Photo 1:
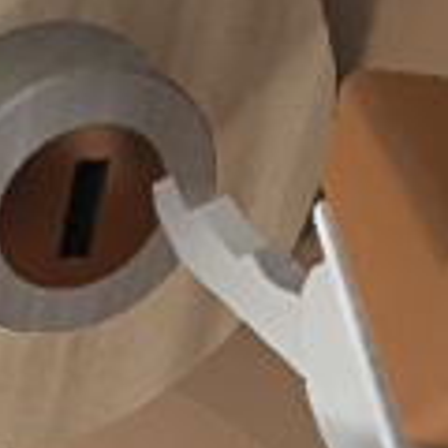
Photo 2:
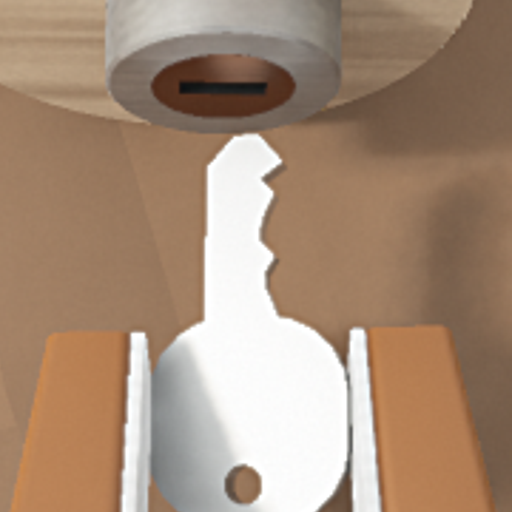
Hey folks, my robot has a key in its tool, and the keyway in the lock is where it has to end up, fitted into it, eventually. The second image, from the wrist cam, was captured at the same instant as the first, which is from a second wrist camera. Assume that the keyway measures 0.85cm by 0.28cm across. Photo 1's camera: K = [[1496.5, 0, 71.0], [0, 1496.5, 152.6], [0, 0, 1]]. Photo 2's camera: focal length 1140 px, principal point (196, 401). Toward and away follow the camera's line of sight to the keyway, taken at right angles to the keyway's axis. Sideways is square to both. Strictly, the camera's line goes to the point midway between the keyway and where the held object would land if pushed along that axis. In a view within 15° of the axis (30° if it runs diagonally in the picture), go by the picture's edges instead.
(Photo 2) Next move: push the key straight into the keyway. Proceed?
No. Tilt the key's rear end 4.4 degrees toward the viewer, pivoting on its tip. Twist it 19.9 degrees clockwise, as seen from its rear end. Shift the key 2.6 mm to the left and 5.2 mm toward the viewer. Then guide it straight in.

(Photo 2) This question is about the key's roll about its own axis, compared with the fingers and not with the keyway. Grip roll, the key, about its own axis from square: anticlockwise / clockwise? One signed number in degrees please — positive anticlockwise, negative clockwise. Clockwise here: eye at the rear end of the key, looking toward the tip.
15.9
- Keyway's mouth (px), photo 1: (83, 208)
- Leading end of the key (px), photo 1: (168, 191)
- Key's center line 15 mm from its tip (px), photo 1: (289, 298)
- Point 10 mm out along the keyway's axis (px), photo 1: (143, 278)
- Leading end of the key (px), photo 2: (249, 139)
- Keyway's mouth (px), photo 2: (223, 88)
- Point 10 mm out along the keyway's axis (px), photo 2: (222, 185)
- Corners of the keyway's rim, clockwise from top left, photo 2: (179, 80), (267, 82), (265, 94), (179, 93)
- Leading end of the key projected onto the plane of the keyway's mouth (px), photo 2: (249, 110)
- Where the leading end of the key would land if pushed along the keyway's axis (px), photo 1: (149, 171)
